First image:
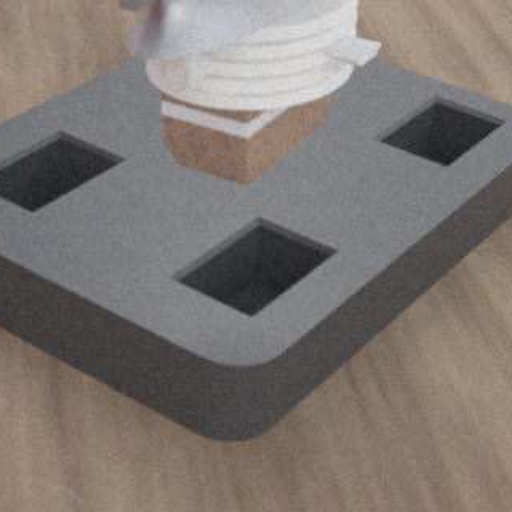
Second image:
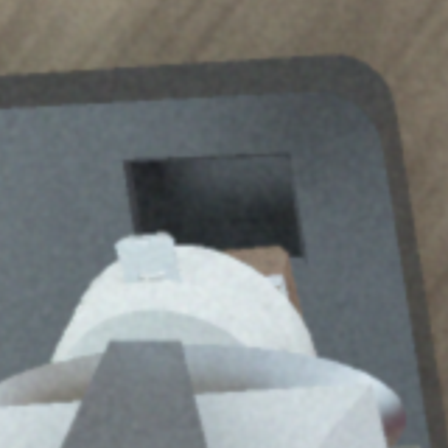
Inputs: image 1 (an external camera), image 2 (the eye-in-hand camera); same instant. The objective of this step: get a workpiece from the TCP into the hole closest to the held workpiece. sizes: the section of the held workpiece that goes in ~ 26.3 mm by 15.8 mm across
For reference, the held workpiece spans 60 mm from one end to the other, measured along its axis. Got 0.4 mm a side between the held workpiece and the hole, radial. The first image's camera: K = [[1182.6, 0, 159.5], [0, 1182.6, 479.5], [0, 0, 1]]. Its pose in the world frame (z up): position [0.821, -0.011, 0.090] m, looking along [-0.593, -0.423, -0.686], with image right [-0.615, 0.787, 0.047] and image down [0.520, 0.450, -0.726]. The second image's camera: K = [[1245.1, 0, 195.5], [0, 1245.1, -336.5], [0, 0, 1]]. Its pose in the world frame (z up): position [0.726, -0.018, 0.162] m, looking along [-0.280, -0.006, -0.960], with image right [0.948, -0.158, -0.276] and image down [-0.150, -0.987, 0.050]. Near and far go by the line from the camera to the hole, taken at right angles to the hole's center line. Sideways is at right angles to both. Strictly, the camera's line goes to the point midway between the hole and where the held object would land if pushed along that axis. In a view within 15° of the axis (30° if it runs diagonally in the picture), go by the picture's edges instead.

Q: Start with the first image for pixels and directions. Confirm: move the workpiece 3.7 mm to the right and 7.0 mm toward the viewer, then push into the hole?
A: Not yet. That move goes the wrong way. Tilt the workpiece's tail end 5° to the right, pivoting on its tip. Roll it 3° clockwise, as seen from its tail end. Move the workpiece 3.7 mm to the right and 7.0 mm away from the viewer. Then slide it straight in.
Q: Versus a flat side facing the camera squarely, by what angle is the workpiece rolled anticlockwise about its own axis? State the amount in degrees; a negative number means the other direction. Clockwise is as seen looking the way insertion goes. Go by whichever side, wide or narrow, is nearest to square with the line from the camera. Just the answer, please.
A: -31
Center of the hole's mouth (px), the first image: (255, 264)
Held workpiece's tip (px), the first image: (247, 148)
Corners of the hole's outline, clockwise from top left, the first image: (176, 277), (260, 220), (331, 251), (250, 313)
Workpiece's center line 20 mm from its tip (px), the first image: (249, 30)
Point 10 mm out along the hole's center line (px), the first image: (261, 217)
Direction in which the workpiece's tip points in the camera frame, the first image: [0.03, 0.73, 0.68]
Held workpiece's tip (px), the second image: (216, 296)
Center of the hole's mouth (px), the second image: (213, 211)
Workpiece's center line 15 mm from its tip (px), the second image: (192, 365)
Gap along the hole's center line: 26.9 mm
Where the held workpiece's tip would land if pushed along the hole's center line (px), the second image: (259, 207)
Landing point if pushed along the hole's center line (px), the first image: (233, 282)
